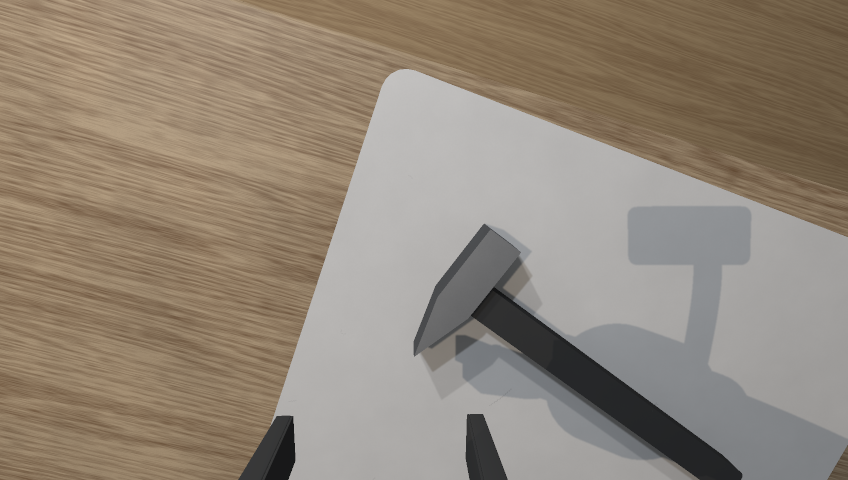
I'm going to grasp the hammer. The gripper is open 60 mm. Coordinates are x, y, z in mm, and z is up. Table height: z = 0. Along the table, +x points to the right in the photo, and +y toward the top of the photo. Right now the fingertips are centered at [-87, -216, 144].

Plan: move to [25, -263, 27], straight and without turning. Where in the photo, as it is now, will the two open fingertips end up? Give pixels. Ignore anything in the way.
[523, 386] and [616, 385]

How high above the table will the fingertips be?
27 mm

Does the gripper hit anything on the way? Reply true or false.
false

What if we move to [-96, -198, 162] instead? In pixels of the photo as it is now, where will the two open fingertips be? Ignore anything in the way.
[247, 424] and [446, 422]

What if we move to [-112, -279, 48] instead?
[299, 432] and [402, 431]

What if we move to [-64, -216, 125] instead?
[365, 406] and [517, 405]
